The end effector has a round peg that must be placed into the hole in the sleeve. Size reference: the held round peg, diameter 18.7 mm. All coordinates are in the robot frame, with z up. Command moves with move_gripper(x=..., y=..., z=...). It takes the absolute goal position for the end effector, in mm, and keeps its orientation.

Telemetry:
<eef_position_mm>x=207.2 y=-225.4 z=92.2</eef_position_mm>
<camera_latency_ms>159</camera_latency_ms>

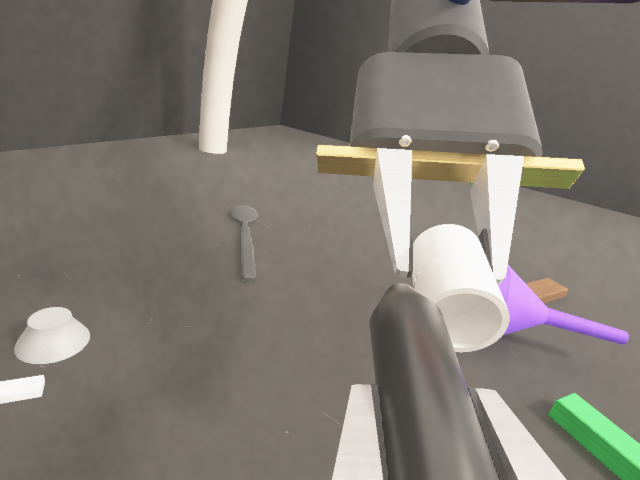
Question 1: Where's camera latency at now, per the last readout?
159 ms
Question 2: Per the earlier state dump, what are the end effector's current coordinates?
x=207.2 y=-225.4 z=92.2
